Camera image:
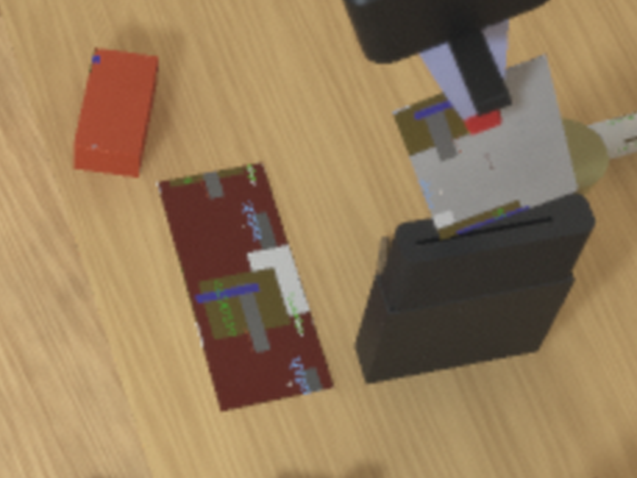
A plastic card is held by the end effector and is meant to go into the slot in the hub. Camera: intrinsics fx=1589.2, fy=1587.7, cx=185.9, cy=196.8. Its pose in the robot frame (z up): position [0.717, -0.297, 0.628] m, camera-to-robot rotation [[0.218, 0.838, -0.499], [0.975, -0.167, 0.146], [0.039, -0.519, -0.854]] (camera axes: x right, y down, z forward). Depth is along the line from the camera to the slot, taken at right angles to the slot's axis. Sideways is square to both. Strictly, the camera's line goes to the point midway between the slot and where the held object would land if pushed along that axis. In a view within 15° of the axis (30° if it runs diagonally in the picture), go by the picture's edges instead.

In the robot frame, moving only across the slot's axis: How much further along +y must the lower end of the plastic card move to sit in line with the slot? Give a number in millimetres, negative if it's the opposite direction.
-7.4

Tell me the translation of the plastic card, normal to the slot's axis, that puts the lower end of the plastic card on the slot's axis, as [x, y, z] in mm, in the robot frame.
[-0.1, -7.4, 0.0]

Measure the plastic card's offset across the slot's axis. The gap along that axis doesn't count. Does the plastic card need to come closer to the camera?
Yes.

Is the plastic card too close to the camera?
No.

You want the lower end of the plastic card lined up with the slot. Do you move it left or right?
left

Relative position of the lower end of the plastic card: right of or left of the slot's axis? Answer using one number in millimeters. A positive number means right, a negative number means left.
6.0

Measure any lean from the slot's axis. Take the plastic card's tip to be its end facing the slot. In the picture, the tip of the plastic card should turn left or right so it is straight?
left

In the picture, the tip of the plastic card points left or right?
right
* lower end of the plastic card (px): [508, 214]
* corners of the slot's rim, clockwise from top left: [417, 240], [550, 216], [552, 220], [418, 244]
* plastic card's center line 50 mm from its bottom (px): [486, 142]
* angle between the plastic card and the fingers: 0°
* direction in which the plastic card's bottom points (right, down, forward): [0.32, 0.52, 0.79]
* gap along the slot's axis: 9.3 mm
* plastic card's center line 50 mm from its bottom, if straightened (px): [539, 142]
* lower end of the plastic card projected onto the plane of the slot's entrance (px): [503, 227]
